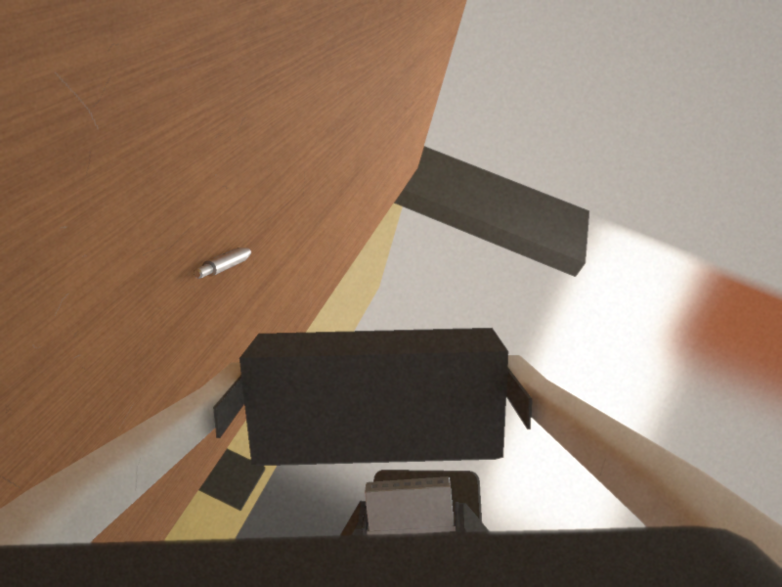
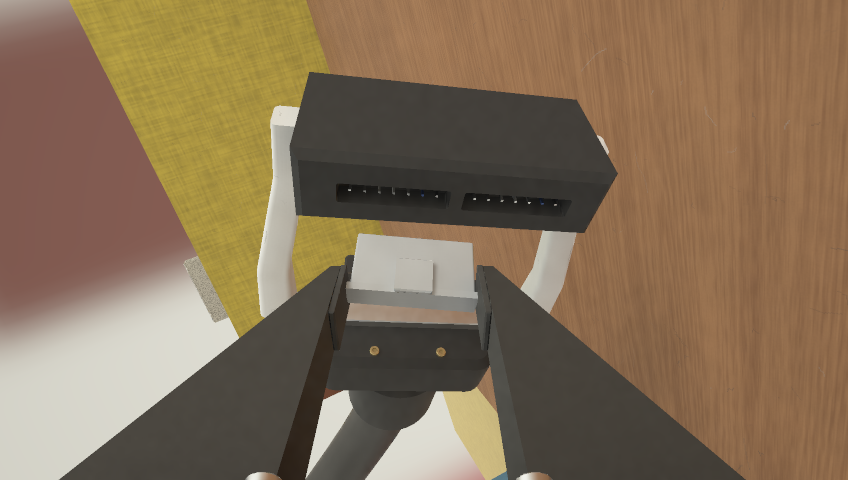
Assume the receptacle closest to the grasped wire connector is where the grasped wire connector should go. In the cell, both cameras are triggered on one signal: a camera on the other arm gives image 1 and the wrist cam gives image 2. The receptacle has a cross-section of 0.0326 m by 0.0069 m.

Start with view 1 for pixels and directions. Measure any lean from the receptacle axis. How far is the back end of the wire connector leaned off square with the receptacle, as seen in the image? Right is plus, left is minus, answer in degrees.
5°
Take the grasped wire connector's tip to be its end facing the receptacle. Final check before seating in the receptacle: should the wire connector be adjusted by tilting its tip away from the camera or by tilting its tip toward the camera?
It should be adjusted by tilting its tip 5° toward the camera.
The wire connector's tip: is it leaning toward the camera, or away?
away
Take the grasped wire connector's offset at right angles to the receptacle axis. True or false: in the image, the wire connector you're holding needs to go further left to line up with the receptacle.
False
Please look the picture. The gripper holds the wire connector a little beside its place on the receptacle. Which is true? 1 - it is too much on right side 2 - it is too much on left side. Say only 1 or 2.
2
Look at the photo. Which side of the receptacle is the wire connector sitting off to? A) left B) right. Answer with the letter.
A
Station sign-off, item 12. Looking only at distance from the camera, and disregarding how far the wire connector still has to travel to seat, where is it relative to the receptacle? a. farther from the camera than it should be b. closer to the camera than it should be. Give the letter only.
b
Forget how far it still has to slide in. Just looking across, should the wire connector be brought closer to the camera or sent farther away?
farther away
